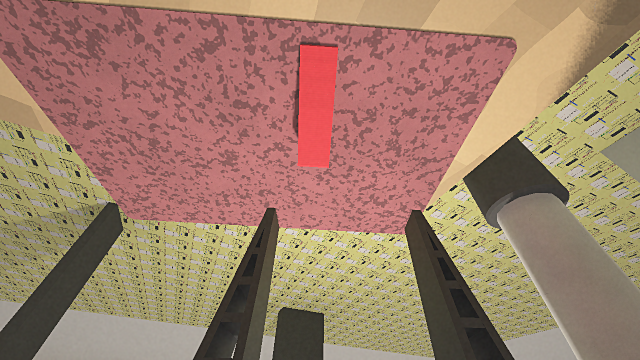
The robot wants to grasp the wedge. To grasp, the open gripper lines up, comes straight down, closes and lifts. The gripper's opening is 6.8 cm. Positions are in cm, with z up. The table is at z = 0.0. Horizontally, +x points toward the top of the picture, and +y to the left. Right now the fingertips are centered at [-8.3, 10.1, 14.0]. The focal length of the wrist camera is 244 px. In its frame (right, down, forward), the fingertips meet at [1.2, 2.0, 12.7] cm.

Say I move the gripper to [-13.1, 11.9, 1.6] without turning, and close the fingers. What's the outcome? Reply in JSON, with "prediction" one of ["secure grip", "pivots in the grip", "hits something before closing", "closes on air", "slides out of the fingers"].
{"prediction": "secure grip"}

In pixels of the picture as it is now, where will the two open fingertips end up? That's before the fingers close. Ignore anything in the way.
[283, 148] and [349, 149]

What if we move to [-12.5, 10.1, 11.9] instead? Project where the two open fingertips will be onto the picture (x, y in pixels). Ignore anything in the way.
[289, 229] and [385, 231]

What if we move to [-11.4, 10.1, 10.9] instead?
[289, 209] and [386, 210]

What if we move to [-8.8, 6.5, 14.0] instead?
[345, 224] and [473, 227]

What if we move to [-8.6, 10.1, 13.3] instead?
[280, 211] and [403, 213]
